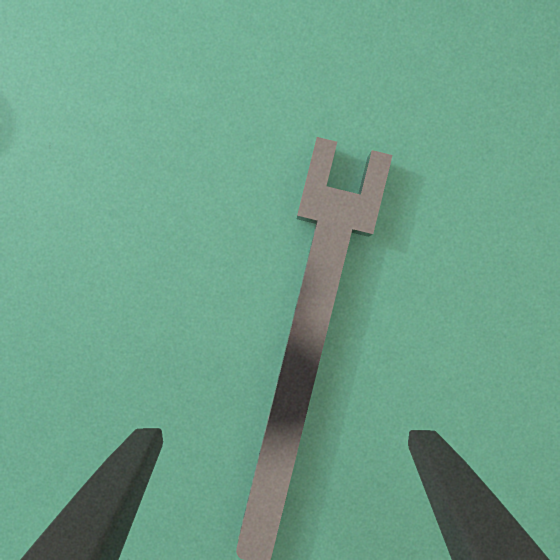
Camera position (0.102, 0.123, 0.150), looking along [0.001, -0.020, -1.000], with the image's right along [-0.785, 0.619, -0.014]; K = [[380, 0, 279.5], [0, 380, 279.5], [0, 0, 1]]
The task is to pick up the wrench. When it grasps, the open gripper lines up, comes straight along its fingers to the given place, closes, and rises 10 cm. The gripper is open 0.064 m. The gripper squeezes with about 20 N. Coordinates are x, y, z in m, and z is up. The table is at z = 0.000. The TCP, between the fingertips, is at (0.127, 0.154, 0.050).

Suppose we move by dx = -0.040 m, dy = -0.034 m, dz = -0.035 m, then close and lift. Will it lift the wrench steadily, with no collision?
No.

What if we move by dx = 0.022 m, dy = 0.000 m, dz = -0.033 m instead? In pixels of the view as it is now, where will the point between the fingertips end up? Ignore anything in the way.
(236, 437)

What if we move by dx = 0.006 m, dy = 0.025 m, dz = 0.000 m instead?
(326, 527)

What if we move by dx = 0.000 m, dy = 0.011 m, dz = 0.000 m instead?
(310, 469)

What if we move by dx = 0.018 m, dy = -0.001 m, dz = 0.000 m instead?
(226, 476)

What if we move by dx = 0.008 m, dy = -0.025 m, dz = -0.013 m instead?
(211, 370)

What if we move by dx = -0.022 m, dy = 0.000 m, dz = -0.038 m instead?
(332, 357)

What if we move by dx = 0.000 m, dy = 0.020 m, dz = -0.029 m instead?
(322, 450)
